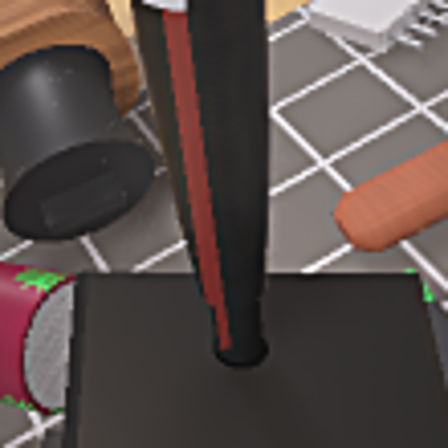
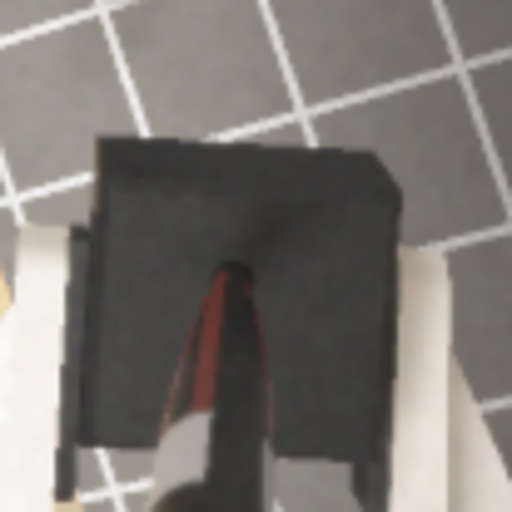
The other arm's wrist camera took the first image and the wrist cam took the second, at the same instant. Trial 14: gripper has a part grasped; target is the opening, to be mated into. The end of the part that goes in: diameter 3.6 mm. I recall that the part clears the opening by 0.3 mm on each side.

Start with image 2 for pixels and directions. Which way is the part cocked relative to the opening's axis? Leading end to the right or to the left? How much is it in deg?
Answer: Right, 8.1 degrees
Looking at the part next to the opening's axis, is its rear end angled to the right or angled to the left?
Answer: Left
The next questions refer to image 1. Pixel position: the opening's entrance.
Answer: (241, 347)
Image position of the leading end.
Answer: (239, 343)
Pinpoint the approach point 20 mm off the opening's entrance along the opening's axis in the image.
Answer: (253, 135)
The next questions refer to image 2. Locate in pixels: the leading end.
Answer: (231, 282)
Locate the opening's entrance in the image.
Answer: (232, 281)
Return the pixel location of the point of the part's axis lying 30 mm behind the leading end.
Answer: (217, 438)
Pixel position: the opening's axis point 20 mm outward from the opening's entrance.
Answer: (256, 365)
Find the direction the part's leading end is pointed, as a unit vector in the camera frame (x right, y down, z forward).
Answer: [0.12, -0.17, 0.98]
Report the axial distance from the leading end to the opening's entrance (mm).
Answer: 0.4 mm
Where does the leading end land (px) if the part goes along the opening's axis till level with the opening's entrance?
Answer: (231, 281)
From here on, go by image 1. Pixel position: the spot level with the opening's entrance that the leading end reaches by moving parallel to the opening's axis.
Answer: (239, 347)
